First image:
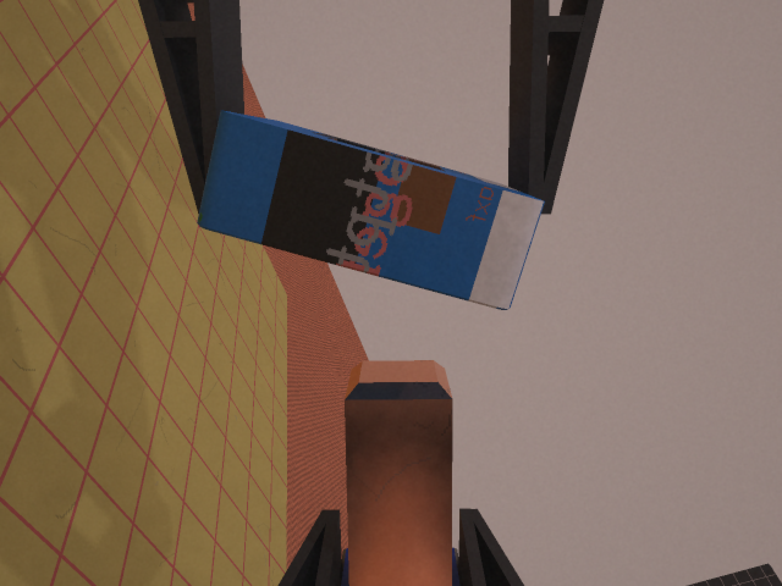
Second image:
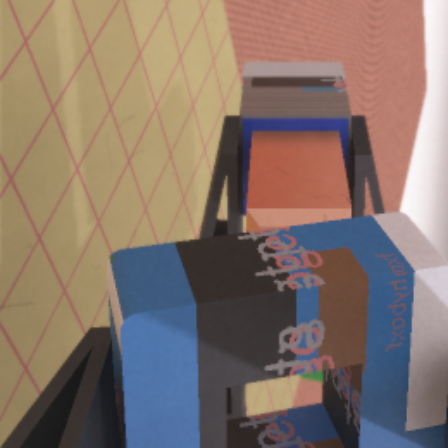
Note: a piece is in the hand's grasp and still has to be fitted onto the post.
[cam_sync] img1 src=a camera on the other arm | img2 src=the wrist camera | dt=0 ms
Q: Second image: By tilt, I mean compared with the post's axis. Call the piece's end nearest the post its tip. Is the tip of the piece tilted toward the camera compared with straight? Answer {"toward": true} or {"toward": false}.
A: {"toward": true}
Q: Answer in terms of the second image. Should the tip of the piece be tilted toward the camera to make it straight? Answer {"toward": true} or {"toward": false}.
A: {"toward": false}
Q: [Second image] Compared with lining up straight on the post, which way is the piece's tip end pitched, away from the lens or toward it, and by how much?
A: Toward the lens, 3°
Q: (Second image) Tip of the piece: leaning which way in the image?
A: Left
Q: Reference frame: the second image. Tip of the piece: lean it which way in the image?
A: Right
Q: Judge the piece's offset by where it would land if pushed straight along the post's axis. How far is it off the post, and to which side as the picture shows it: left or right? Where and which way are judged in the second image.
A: 5.0 mm to the left
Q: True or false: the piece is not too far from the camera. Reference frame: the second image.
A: False
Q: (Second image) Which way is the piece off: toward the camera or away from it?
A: Away from the camera, 3.2 mm.
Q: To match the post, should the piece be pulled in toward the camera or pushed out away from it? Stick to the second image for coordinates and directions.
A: Pulled in
